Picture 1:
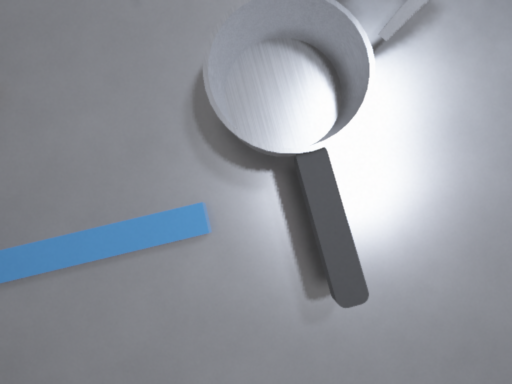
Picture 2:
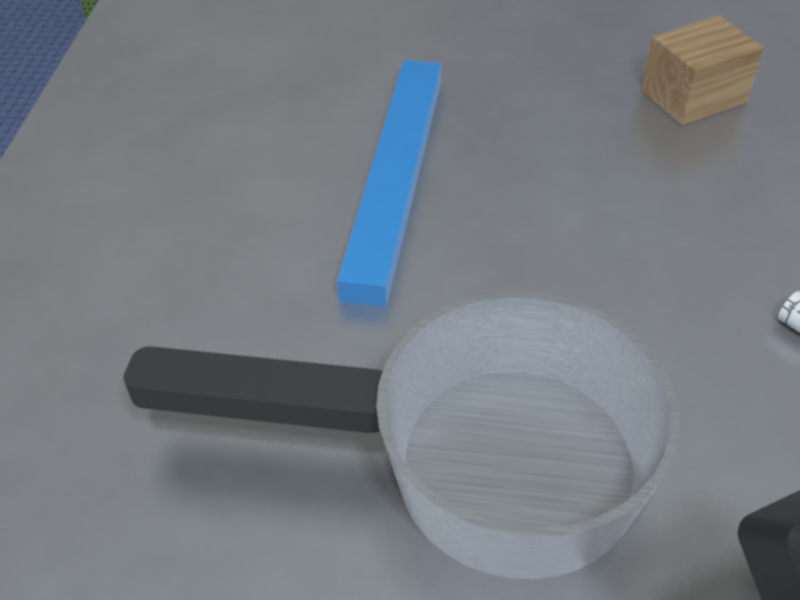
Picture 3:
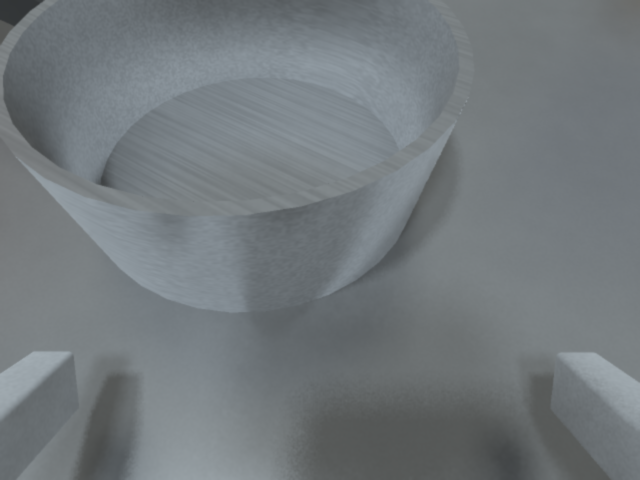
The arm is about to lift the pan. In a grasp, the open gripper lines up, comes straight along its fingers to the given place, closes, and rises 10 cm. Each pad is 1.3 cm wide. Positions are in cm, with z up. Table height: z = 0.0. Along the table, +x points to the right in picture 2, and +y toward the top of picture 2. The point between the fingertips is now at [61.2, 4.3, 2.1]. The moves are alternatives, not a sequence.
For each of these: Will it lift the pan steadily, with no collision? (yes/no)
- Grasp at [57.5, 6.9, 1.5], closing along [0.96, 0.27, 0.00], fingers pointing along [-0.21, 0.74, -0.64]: no
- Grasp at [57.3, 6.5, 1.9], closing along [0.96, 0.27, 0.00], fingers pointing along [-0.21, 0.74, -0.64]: no
